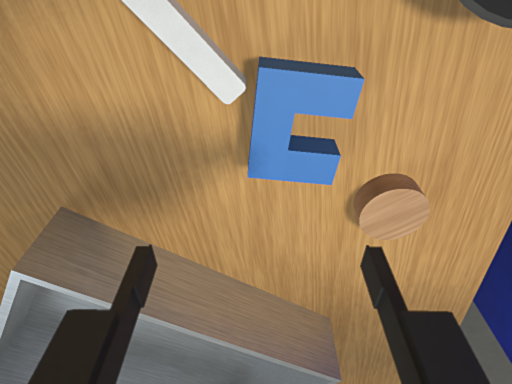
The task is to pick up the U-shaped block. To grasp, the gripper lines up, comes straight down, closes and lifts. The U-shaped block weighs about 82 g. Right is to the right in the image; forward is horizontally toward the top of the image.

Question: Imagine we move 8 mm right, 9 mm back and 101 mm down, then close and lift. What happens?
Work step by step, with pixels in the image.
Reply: Open fingertips: [210, 145] and [330, 145]
Their height above the table: 30 mm
Way in: clear.
Between the pads: nothing. They close 6 mm short of it.
Answer: The fingers miss it, and close on air.

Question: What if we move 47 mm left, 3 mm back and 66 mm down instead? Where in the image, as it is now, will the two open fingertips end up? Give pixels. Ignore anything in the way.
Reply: [103, 166] and [244, 166]

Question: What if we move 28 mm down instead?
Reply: [171, 206] and [346, 206]

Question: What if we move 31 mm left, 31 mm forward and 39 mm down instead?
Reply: [89, 131] and [277, 131]
